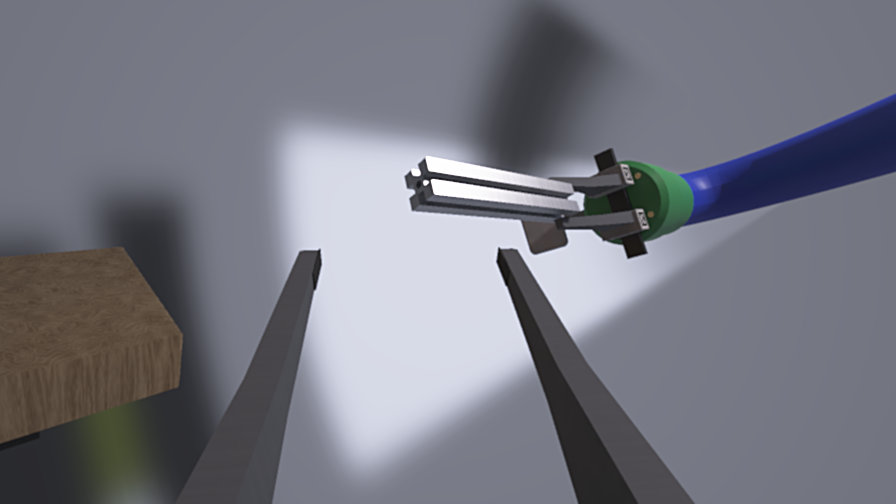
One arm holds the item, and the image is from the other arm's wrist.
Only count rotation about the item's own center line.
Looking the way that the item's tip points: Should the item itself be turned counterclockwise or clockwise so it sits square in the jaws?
Counterclockwise

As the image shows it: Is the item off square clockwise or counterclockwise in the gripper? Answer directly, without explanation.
Counterclockwise
